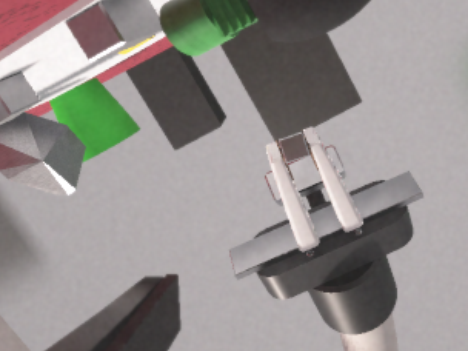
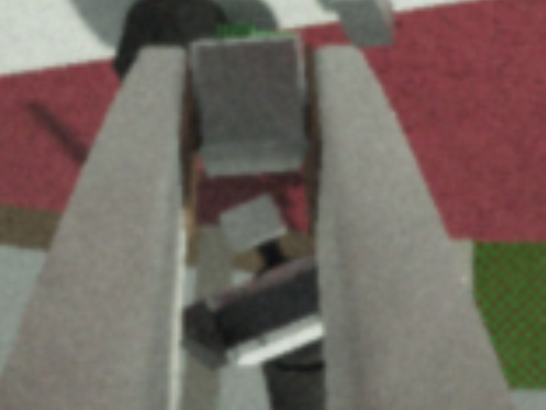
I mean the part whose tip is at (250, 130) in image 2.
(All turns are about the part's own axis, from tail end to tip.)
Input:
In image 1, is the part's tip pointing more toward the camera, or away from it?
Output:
Toward
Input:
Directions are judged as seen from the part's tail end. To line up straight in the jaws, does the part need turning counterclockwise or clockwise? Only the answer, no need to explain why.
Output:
Clockwise
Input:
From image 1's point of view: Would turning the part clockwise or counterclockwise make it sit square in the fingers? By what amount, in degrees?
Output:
4° counterclockwise
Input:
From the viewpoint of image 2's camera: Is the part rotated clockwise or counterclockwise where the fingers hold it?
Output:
Counterclockwise
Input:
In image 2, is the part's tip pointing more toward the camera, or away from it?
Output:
Away
